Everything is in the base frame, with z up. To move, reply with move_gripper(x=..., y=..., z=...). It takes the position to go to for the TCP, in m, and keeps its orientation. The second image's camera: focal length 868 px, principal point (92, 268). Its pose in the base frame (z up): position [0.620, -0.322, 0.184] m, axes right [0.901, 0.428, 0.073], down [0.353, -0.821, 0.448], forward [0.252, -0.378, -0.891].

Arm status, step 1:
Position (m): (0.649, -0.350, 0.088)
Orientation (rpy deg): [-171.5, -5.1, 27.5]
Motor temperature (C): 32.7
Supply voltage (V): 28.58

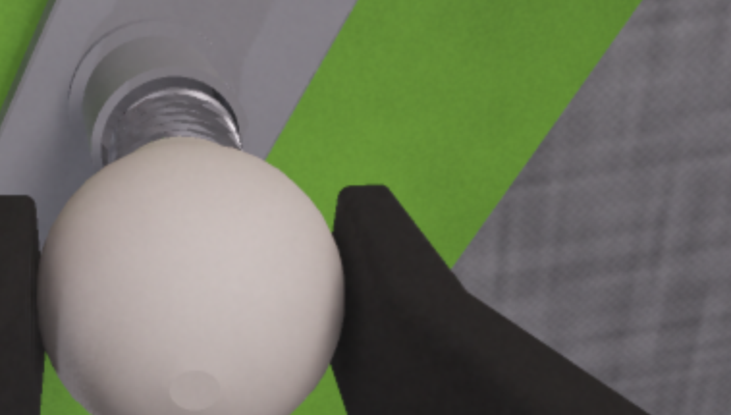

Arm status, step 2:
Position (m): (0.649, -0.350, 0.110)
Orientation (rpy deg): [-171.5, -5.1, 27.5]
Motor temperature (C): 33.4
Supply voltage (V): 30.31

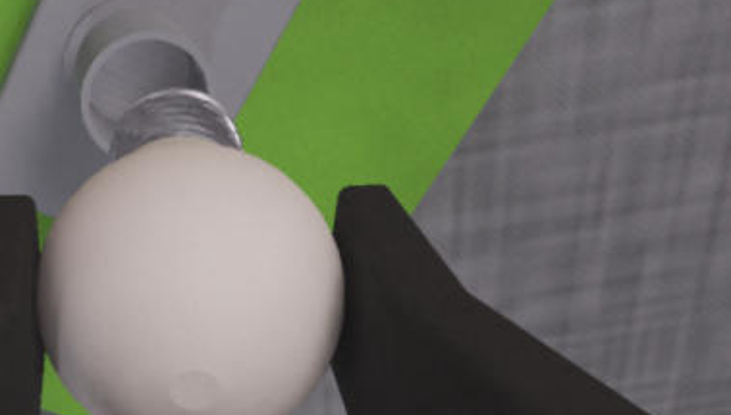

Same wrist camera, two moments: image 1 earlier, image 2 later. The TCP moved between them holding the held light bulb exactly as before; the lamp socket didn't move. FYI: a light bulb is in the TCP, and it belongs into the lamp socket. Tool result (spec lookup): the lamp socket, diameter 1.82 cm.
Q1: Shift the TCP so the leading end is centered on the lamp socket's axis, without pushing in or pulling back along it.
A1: move_gripper(x=0.649, y=-0.350, z=0.110)
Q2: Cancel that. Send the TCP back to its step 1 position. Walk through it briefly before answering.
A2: Now at (0.649, -0.350, 0.110)
Move by (0.000, 0.000, -0.022)
x: 0.649 + 0.000 = 0.649
y: -0.350 + 0.000 = -0.350
z: 0.110 - 0.022 = 0.088
=> move_gripper(x=0.649, y=-0.350, z=0.088)
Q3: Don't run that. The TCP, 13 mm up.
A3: move_gripper(x=0.649, y=-0.350, z=0.123)
